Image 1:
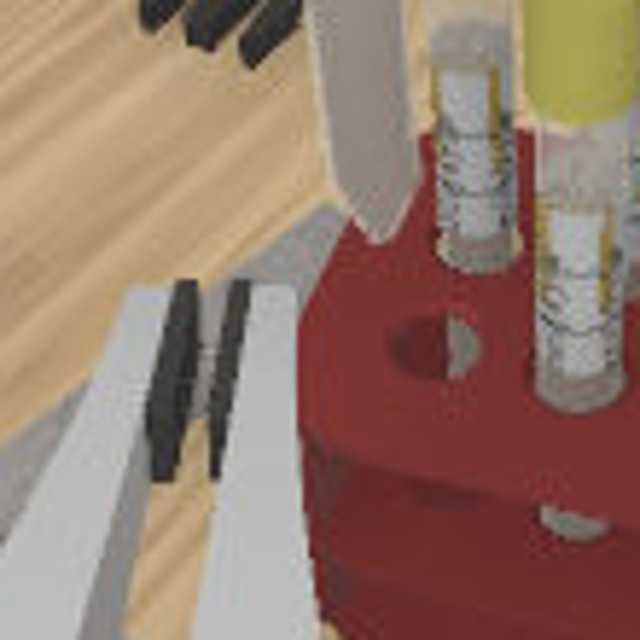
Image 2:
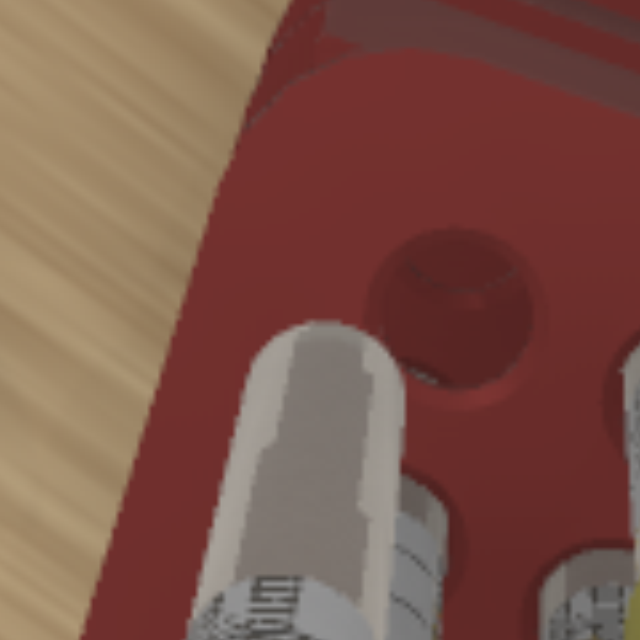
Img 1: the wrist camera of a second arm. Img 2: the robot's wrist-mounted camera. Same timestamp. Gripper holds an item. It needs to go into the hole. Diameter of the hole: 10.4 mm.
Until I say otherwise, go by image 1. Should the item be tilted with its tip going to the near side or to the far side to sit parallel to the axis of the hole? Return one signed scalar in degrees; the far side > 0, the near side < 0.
0.6
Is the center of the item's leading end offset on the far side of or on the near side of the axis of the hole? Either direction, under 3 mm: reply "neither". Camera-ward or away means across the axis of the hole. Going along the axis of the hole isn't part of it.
Near side
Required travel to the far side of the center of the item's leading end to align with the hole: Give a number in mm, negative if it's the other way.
6.6
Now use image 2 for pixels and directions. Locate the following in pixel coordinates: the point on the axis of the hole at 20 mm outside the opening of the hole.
[449, 408]
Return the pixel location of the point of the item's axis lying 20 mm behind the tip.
[315, 463]
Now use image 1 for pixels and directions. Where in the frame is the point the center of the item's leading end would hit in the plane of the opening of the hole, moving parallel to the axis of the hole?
[397, 388]
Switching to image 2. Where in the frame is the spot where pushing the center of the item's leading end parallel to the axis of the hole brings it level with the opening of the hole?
[353, 252]
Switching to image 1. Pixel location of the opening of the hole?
[436, 340]
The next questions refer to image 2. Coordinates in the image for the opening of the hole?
[456, 320]
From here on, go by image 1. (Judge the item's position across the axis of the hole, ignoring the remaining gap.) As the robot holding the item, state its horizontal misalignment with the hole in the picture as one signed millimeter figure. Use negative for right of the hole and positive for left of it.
+5.0 mm
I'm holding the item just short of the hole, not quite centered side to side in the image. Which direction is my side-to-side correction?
Rightward.
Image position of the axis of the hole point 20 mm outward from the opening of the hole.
[427, 222]
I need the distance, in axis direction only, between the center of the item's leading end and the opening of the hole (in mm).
25.4 mm
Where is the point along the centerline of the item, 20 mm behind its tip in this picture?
[365, 91]
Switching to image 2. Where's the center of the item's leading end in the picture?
[331, 360]
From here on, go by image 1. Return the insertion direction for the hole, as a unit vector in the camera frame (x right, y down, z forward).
[0.07, 0.67, 0.74]
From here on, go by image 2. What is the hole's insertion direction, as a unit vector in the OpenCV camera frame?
[0.00, -0.46, 0.89]
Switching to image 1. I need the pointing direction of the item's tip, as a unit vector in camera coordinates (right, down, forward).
[0.07, 0.68, 0.73]
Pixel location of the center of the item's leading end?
[381, 236]
